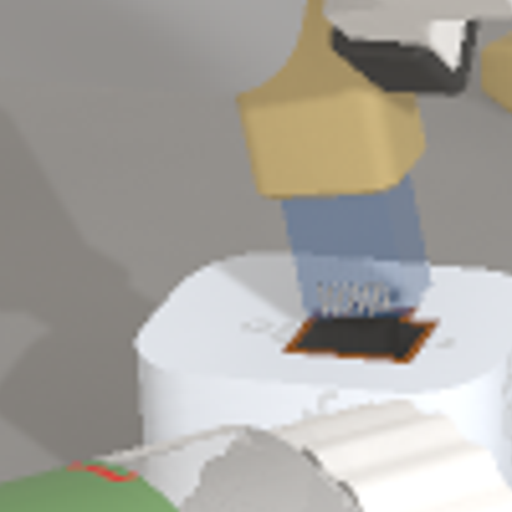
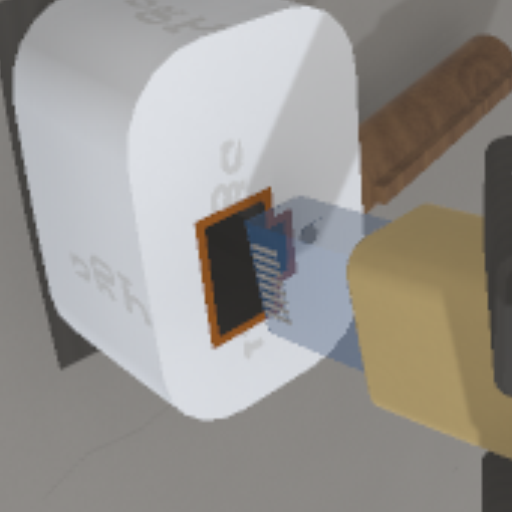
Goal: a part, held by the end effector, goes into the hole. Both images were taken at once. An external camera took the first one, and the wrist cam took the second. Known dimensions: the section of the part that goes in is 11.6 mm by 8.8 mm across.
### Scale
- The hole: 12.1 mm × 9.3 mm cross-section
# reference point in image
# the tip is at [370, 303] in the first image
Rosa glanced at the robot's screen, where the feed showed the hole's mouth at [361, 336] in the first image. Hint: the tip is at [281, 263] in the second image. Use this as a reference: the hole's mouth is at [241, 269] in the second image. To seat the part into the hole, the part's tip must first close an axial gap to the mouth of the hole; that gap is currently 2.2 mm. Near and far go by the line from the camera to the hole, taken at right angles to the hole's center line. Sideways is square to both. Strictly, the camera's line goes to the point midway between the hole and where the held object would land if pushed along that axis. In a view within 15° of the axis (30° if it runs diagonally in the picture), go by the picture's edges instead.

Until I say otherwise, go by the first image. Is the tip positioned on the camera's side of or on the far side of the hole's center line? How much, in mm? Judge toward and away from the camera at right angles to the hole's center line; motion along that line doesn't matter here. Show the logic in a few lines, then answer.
The first image: tip at [370, 303], hole at [361, 336]
The second image: tip at [281, 263], hole at [241, 269]
Let g be the gap along the axis, d the offset away from the first image's camera, and s the offset to the right in the first image
s ≈ 1.1 mm
In the first image it looks 3.3 mm out along the axis: 0.88 g + 0.47 d = 3.3
In the second image it looks -2.3 mm across the axis (down is positive): -0.94 d + 0.35 s = -2.3
Solving: g = 2.2 mm, d = 2.9 mm
=> Far side, 2.9 mm
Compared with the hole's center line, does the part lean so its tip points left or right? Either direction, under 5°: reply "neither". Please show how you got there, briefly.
Tip at [370, 303]
30 mm back along its center line: [314, 40]
If it were straight, that would be at [354, 40]
The difference has a component of 40.1 px left
At about 9.95 px/mm, that's 40.1 / 9.95 = 4.0 mm
Its back end leans asin(4.0 / 30) = 8° that way, so its tip points right
=> Right
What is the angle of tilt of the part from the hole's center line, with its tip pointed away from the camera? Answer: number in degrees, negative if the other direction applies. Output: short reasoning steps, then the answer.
If it were straight, the part would be seen about 62° from end-on
It's seen about 65° from end-on
Its back end leans 65 - 62 = 3° away from the camera, so its tip points towards the camera
=> -3
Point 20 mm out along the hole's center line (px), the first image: [351, 162]
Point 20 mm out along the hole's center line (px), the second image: [404, 356]
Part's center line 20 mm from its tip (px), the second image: [447, 320]
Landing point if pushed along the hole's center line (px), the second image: [265, 254]
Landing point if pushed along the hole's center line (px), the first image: [371, 322]
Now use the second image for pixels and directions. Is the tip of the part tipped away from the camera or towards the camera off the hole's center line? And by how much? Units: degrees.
Away, 6°
